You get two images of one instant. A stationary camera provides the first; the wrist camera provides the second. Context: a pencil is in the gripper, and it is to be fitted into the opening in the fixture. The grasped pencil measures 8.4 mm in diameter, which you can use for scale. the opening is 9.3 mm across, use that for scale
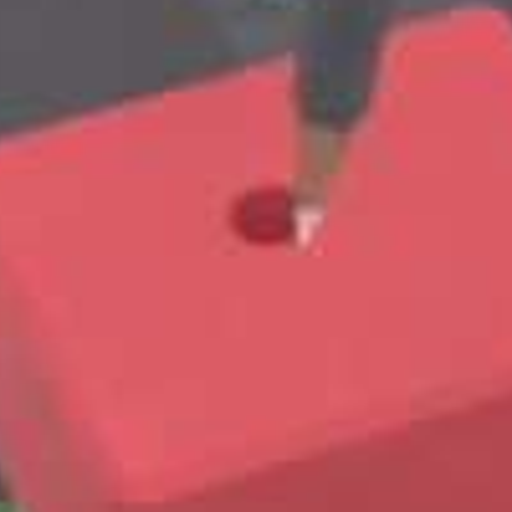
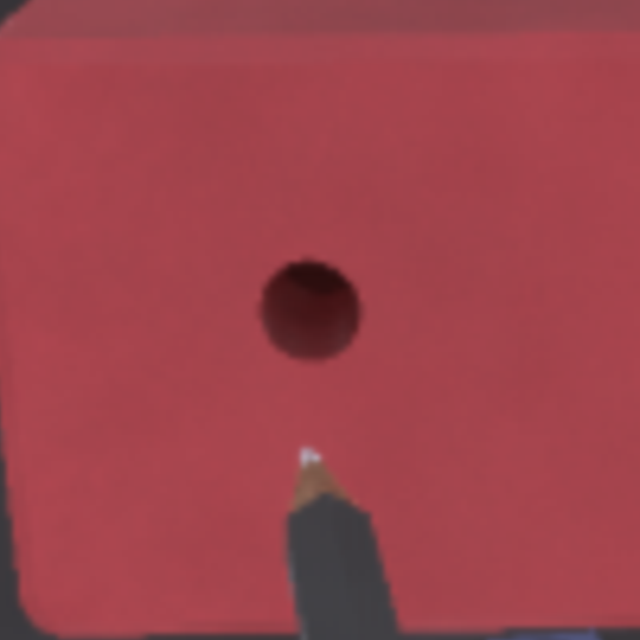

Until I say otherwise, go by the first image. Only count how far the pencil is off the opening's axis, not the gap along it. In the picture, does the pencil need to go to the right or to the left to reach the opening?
It needs to go to the left.
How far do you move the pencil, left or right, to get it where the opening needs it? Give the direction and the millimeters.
3.6 mm left
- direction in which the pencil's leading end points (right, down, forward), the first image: [-0.16, 0.54, 0.82]
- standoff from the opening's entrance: 0.73 cm
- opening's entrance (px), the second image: (310, 311)
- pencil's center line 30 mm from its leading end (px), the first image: (344, 32)
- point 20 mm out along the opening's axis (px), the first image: (266, 79)
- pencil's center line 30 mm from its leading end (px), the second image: (338, 586)
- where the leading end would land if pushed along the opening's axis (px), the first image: (303, 285)
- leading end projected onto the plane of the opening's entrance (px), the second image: (312, 430)
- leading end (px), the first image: (303, 237)
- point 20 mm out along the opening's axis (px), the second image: (299, 368)
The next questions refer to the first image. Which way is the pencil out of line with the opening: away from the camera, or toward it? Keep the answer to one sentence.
It is out of line toward the camera.
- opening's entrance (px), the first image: (269, 215)
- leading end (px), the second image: (308, 452)
